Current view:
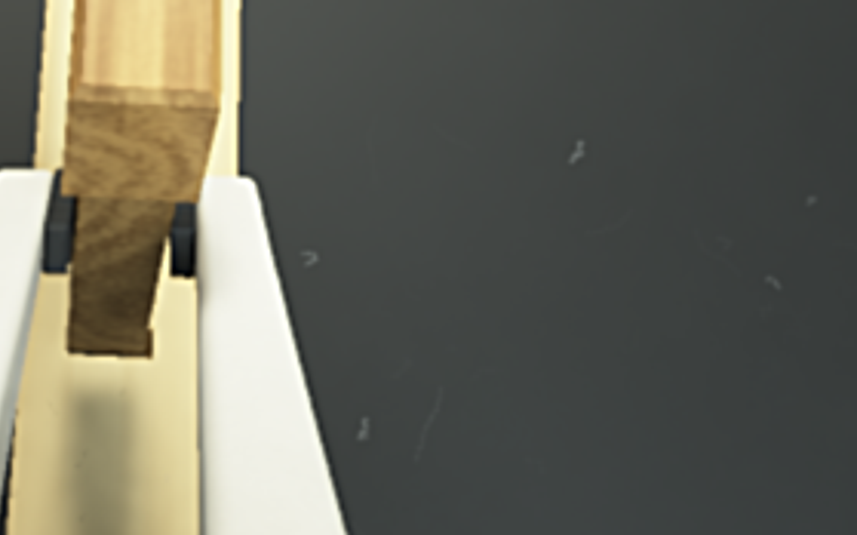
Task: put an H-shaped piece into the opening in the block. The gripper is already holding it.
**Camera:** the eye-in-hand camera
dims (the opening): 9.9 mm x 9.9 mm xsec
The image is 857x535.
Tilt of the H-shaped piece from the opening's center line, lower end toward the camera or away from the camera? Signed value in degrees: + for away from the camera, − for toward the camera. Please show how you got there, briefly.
If it were straight, the H-shaped piece would be seen about 17° from end-on
It's seen about 19° from end-on
Its top leans 19 - 17 = 2° away from the camera, so its lower end points toward the camera
Final answer: -2
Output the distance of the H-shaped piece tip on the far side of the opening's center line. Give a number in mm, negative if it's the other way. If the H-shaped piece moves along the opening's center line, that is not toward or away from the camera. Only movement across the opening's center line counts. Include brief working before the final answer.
Lower end at (106, 315), opening at (112, 314)
Gap along the axis ≈ 9.2 mm
Pushed straight in, it lands at (103, 338)
Its miss has a component of 24.2 px toward the camera
Scale that way ≈ 8.47 px/mm
Offset = 24.2 / 8.47 = 2.9 mm
Final answer: -2.9
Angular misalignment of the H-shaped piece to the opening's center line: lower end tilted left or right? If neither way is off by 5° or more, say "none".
none
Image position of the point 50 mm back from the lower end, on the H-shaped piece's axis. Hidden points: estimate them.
(134, 125)
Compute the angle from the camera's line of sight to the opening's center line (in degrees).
17°
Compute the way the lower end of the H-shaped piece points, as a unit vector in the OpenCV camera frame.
[-0.08, 0.53, 0.84]
